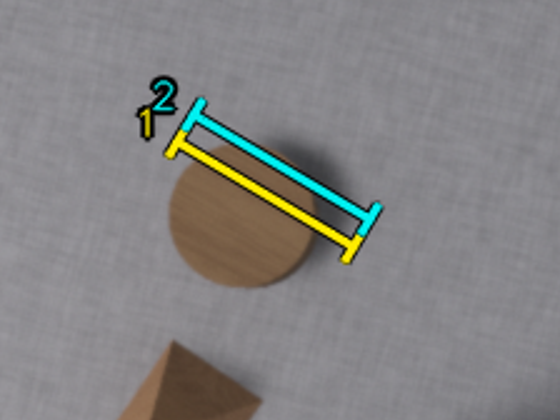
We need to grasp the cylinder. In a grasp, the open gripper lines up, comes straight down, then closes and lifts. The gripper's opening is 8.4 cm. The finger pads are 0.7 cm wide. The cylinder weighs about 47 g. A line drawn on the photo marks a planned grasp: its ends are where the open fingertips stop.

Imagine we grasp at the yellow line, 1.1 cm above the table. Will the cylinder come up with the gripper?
Yes
